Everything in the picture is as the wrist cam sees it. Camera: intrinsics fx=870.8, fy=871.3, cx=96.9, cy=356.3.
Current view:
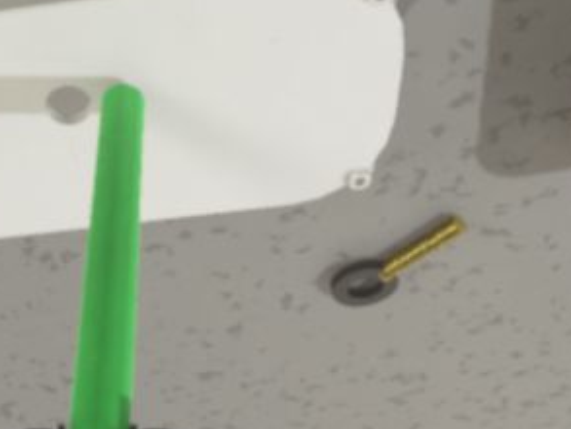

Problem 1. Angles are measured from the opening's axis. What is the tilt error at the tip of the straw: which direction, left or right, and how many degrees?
Right, 4°

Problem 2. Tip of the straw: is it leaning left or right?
Right.

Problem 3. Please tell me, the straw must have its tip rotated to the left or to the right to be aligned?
To the left.

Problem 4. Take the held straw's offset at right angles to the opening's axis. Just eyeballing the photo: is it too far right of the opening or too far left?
It's too far right.

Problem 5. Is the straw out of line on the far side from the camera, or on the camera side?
On the camera side, 2.1 mm.

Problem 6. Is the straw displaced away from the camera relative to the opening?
No

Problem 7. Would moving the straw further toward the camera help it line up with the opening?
No
